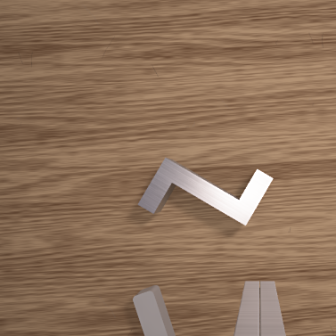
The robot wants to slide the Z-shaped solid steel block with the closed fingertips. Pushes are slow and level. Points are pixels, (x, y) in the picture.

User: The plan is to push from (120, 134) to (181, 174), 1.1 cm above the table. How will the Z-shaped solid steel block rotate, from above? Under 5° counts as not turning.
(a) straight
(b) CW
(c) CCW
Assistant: a
